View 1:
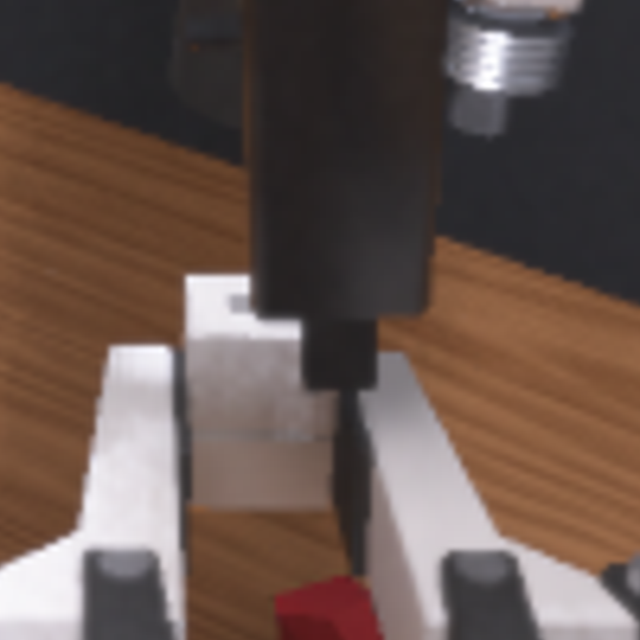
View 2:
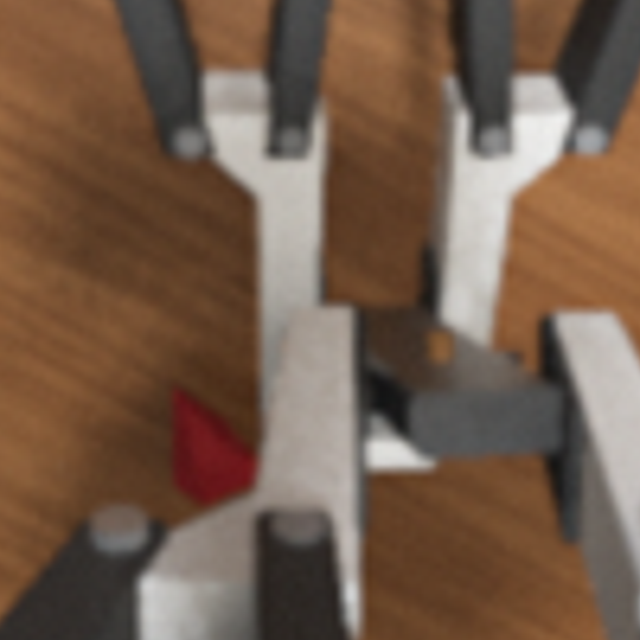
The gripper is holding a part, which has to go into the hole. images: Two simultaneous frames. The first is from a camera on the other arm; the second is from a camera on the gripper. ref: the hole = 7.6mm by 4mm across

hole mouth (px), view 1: [261, 302]
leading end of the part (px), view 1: [337, 377]
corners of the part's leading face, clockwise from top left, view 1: [300, 365], [371, 362], [376, 389], [303, 393]
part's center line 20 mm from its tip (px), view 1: [339, 233]
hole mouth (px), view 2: [379, 430]
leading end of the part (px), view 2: [347, 316]
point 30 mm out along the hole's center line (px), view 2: [406, 535]
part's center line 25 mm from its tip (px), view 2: [384, 343]
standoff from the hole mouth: 4.0 mm
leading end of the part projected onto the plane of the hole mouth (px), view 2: [344, 306]
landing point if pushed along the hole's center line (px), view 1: [335, 411]
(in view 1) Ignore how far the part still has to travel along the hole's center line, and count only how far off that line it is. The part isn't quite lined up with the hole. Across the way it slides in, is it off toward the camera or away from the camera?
toward
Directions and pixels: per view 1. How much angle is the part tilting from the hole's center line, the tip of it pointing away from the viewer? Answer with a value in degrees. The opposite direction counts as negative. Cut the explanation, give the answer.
15
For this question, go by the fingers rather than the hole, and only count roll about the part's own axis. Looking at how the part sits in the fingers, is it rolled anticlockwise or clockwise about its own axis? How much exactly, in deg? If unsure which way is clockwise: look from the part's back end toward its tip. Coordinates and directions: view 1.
Hard to tell from this view: somewhere between 12° clockwise and 23° anticlockwise. I'd look again from closer, or from another side.
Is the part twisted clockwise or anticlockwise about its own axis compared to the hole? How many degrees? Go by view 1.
Unclear from this view: probably between 20° clockwise and 14° anticlockwise. I'd look again from closer, or from another side.
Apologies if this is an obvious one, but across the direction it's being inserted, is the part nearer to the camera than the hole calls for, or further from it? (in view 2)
nearer
